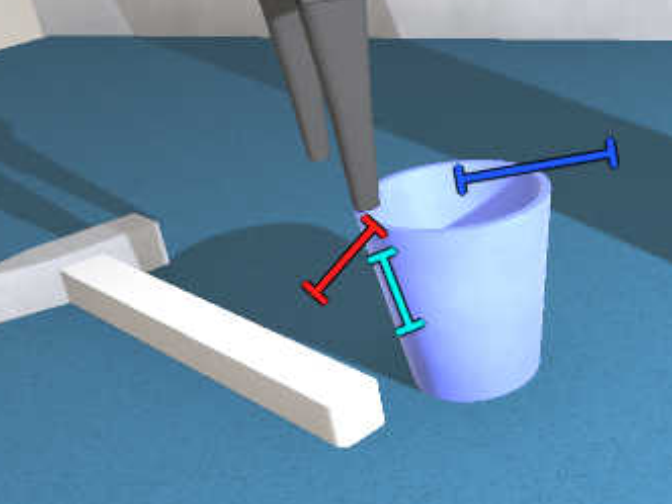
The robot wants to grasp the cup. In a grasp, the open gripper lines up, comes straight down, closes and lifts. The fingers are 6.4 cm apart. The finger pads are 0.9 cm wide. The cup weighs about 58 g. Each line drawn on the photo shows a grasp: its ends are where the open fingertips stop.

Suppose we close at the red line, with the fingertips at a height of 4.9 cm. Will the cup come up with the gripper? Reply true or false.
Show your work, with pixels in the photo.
Open fingertips: [315, 293] and [374, 226]
Way in: clear.
Between the pads: nothing. They close 0.9 cm to the side of it.
Answer: false
